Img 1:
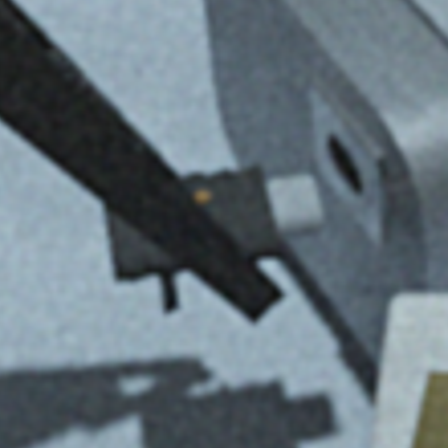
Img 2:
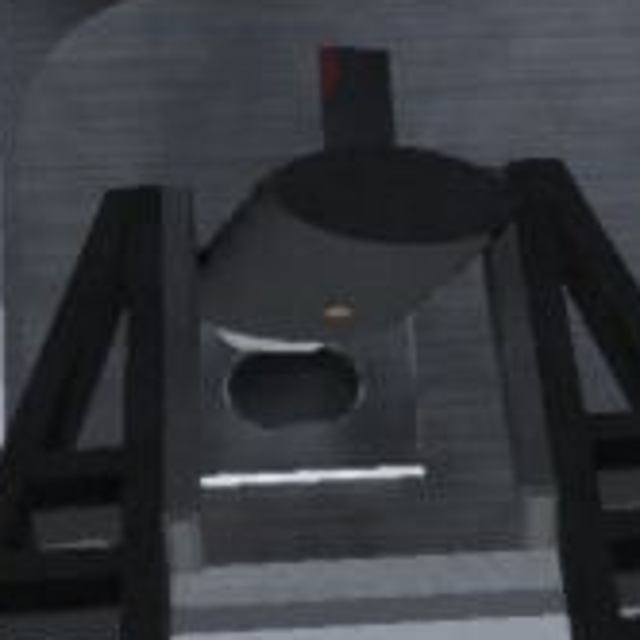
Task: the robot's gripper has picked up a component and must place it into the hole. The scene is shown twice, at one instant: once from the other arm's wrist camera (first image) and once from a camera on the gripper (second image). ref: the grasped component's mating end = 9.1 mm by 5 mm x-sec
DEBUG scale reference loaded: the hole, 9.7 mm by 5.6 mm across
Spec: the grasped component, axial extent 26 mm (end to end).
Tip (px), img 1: (316, 204)
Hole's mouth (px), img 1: (343, 163)
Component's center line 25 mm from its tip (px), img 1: (115, 233)
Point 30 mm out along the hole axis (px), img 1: (118, 239)
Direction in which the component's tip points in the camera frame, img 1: [0.97, -0.15, 0.21]
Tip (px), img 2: (271, 318)
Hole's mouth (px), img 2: (293, 384)
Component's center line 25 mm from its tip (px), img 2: (389, 200)
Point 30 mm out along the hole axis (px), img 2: (321, 242)
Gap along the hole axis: 4.8 mm
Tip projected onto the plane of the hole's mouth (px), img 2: (268, 339)
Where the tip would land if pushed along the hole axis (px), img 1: (350, 193)
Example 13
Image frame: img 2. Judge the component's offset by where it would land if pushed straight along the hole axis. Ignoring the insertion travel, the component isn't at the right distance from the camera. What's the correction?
Bring it closer to the camera.
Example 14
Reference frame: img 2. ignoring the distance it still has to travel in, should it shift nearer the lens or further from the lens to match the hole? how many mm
nearer the lens, 3.1 mm
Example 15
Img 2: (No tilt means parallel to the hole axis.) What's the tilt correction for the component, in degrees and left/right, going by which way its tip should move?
14° right
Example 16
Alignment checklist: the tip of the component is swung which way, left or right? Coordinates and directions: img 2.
left
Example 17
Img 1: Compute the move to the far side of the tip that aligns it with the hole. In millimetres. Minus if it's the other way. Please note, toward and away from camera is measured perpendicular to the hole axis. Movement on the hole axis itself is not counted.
-1.1
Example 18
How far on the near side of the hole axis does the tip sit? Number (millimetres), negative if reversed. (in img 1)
-1.1
